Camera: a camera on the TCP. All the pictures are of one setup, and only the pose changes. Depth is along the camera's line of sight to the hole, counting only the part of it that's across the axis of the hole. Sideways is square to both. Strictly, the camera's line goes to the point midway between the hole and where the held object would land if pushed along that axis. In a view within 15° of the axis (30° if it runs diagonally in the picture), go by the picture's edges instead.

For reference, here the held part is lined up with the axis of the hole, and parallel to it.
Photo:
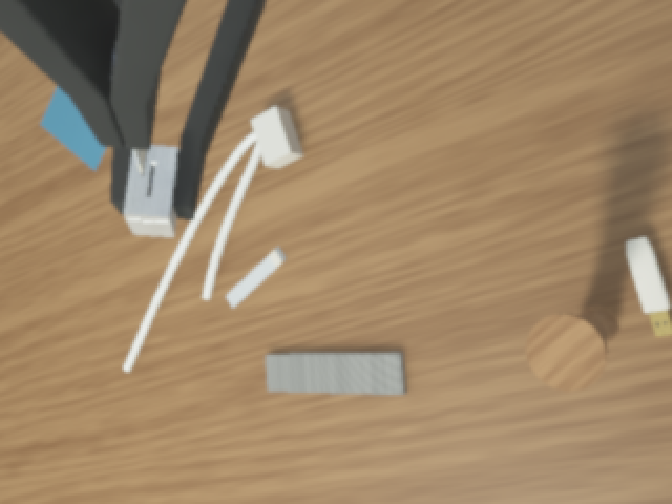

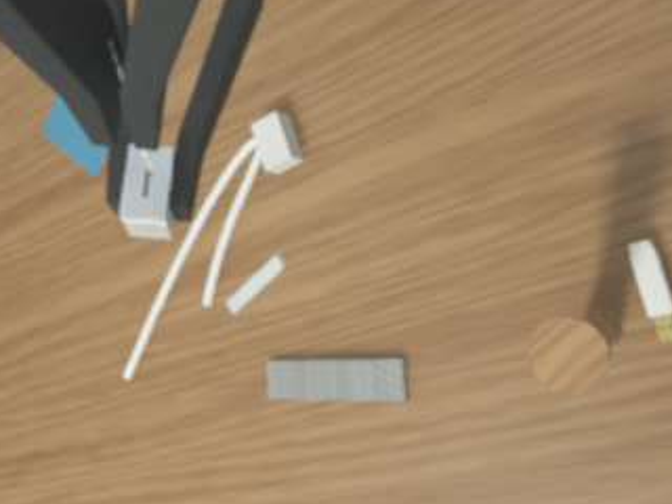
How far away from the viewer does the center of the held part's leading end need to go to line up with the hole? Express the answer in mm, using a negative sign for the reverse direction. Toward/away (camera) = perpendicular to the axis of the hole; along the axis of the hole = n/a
0

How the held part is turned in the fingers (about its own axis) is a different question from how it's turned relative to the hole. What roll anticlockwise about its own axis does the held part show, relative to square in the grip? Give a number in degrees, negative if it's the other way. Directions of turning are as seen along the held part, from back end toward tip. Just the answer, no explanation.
+25

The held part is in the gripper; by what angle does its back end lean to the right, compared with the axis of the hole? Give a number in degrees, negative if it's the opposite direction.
0
